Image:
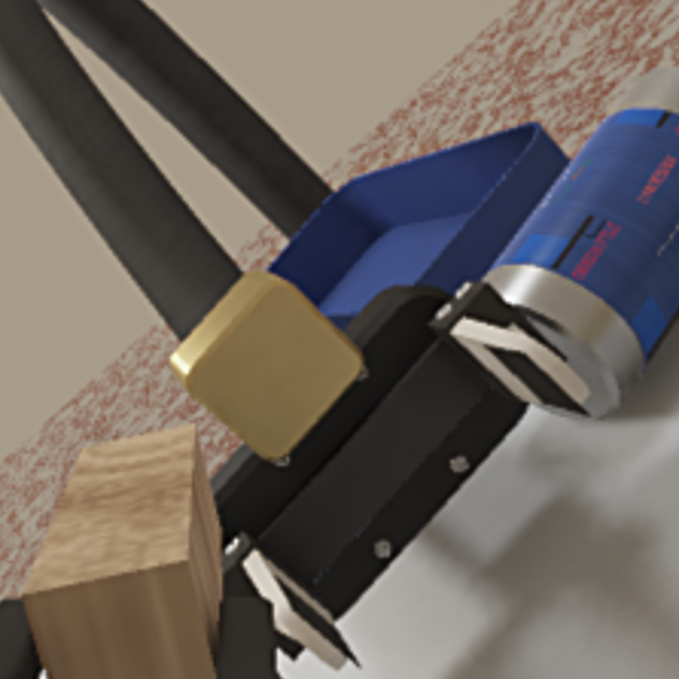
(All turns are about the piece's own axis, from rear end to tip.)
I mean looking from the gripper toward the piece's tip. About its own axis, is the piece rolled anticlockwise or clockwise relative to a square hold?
Anticlockwise

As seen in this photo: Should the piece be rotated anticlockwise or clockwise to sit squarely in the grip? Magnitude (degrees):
Clockwise, 12°

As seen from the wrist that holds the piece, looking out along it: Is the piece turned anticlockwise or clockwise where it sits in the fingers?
Anticlockwise
